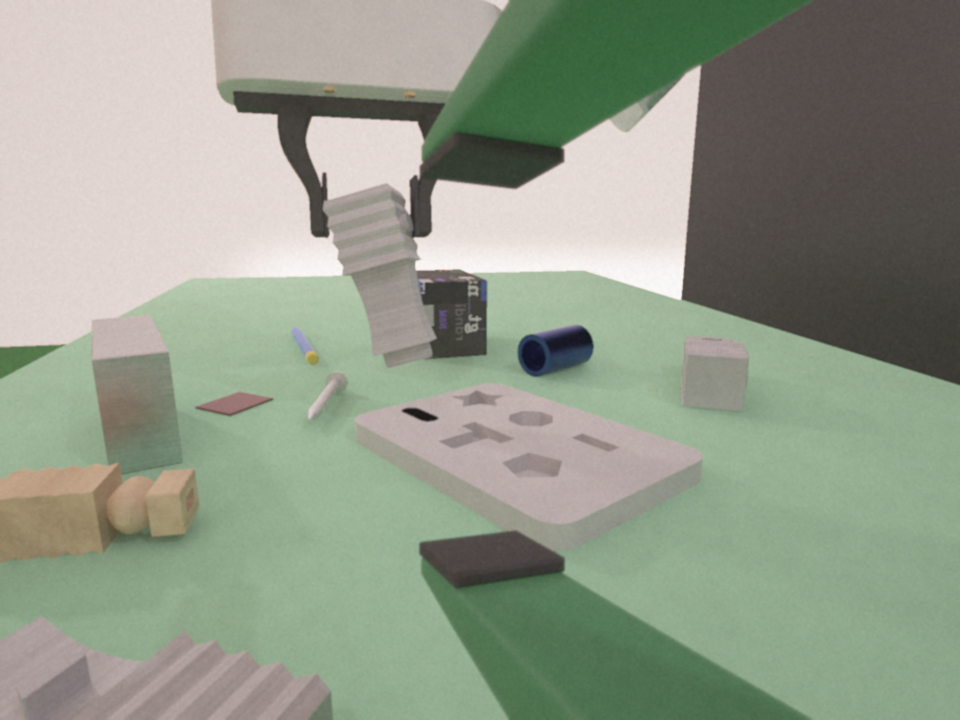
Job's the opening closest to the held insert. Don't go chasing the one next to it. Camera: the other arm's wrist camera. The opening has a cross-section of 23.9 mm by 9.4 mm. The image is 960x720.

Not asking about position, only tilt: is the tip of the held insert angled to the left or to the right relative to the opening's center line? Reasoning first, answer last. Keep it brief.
Tip at [409, 362]
50 mm back along its center line: [381, 259]
If it were straight, that would be at [406, 255]
The difference has a component of 26.2 px to the left
At about 2.19 px/mm, that's 26.2 / 2.19 = 12.0 mm
Its back end leans asin(12.0 / 50) = 14° that way, so its tip points to the right
=> right
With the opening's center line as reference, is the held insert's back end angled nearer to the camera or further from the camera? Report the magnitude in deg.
11° further
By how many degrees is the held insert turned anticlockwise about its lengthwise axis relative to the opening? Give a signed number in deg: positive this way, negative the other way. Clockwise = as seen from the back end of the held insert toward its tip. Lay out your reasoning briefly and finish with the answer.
Across its tip, its midline runs from [388, 367] to [431, 356]
Matched to the opening, that would run from [398, 364] to [422, 360]
So it's rolled about 45° anticlockwise
=> 45
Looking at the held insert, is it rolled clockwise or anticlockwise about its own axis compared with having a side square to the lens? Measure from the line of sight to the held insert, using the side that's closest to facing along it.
clockwise
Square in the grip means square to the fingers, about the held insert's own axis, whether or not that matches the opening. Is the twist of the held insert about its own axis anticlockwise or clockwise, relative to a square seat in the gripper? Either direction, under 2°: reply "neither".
clockwise
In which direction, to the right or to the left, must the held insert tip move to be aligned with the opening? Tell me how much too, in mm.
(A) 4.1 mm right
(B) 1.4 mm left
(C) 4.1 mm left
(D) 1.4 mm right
A
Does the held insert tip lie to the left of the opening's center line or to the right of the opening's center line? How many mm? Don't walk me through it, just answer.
4.1 mm left
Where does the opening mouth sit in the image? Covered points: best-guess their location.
[419, 414]
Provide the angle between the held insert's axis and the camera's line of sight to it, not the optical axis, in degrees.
87
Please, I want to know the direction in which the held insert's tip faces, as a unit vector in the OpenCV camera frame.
[0.26, 0.96, 0.09]
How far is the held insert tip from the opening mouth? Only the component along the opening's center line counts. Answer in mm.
24.7 mm
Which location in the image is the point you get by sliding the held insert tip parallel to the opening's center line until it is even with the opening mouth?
[411, 411]
